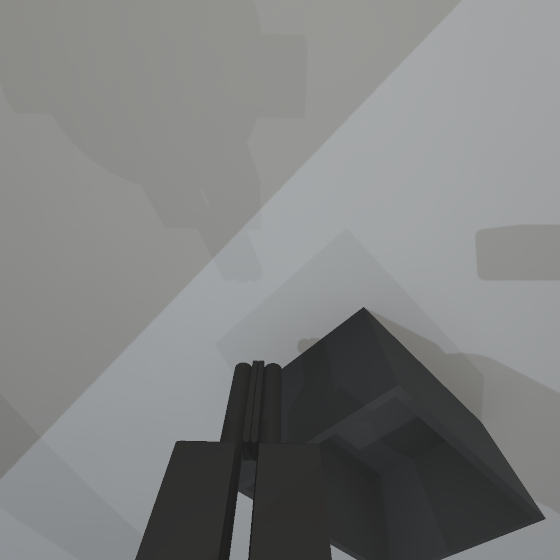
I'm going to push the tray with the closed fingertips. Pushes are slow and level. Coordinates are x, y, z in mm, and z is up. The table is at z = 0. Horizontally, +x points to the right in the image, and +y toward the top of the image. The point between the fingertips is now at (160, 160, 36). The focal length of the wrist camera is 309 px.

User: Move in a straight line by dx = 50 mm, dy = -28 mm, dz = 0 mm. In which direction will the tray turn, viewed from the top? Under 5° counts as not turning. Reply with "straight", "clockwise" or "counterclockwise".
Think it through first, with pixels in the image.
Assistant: The push goes from (258, 369) to (366, 416).
In the image, it goes mostly right.
The center of mass is at (374, 439). Projected to the push's height, it's at (382, 466).
The push's line passes above the center of mass.
Pushing right, above the center of mass, turns it clockwise.
Answer: clockwise

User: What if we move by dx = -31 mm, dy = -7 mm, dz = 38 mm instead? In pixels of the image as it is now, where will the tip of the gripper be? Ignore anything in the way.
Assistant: (157, 465)

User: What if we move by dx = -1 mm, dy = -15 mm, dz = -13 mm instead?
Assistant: (259, 372)

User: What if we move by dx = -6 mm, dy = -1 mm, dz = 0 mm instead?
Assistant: (243, 369)

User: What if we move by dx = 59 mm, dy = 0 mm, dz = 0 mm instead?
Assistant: (397, 370)

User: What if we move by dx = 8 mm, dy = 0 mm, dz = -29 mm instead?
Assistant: (279, 329)

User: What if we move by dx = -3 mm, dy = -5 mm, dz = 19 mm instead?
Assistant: (247, 414)
